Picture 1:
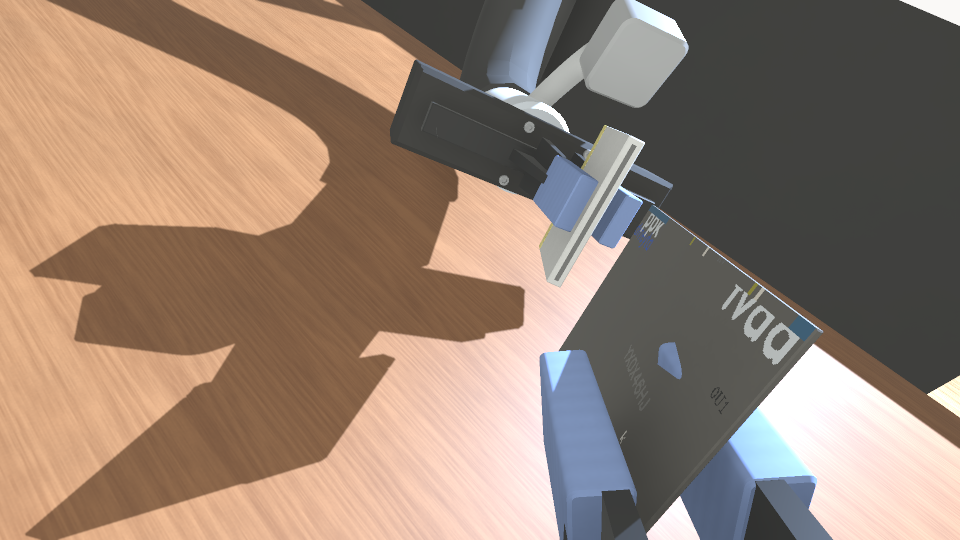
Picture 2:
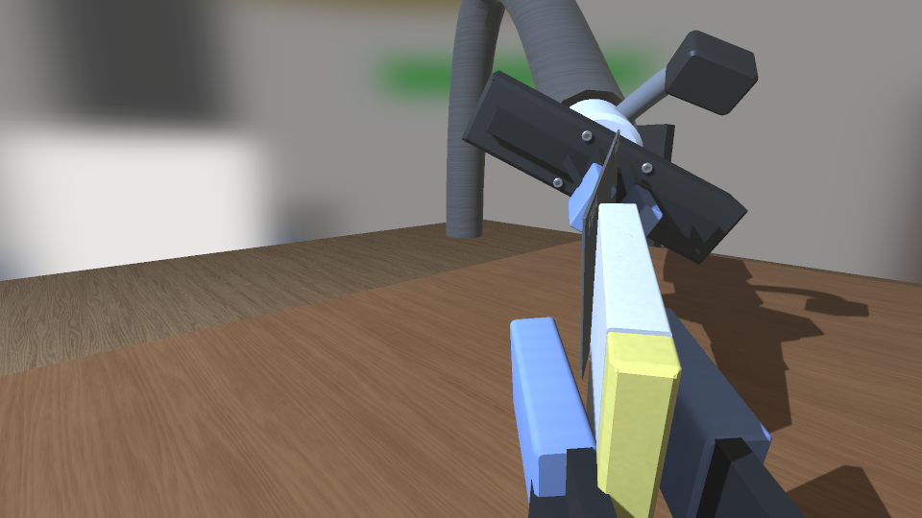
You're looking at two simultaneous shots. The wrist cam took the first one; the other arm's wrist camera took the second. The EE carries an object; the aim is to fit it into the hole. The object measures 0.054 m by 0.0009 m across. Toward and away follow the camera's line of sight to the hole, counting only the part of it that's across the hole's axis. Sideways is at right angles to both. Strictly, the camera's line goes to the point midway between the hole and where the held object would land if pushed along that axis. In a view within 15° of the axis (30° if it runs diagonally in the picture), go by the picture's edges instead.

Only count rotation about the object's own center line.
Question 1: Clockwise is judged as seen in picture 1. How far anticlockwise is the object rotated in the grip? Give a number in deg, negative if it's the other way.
-32
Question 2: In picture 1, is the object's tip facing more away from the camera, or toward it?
away
